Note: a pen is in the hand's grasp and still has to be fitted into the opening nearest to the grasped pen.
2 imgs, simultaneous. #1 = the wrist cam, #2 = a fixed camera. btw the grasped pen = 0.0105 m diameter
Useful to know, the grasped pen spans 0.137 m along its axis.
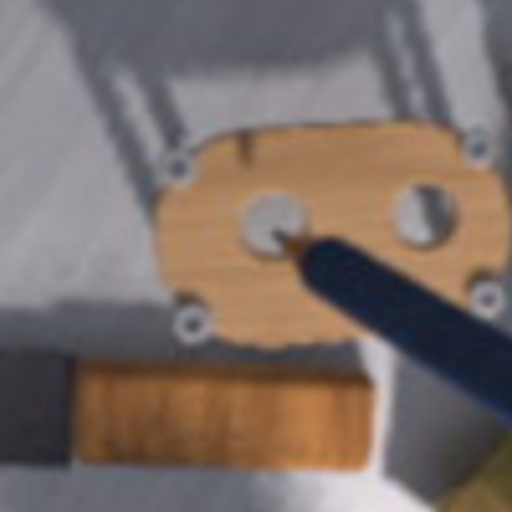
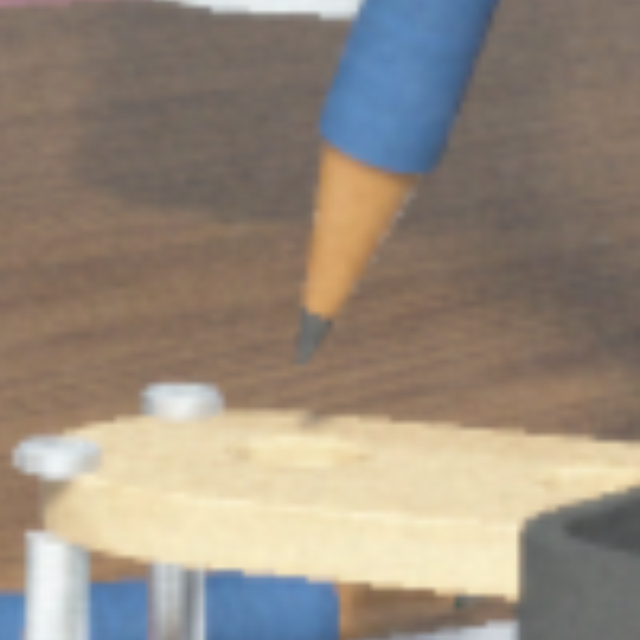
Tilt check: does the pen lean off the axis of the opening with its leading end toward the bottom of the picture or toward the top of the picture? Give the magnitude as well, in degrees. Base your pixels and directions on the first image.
up, 9°
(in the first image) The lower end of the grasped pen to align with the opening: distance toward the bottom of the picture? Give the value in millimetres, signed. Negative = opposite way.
-0.4
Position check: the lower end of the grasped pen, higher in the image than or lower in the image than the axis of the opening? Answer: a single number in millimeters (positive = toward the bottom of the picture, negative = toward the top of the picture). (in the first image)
+0.4
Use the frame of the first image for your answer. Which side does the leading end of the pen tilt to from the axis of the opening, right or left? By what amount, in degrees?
left, 20°
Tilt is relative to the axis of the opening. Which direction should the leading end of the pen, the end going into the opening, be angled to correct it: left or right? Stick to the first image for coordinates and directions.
right
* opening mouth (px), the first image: [272, 225]
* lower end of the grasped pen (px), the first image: [274, 233]
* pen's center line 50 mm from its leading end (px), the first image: [412, 319]
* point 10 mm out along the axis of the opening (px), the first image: [275, 232]
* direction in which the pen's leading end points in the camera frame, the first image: [-0.56, -0.31, 0.77]
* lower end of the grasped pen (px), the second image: [301, 361]
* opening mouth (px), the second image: [301, 451]
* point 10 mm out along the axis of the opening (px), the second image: [304, 334]
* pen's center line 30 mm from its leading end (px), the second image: [412, 48]
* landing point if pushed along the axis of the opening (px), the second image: [298, 451]
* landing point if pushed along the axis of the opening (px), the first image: [272, 228]
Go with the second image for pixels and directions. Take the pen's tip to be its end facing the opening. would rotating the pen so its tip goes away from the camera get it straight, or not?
no
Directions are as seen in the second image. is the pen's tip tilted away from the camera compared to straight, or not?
yes
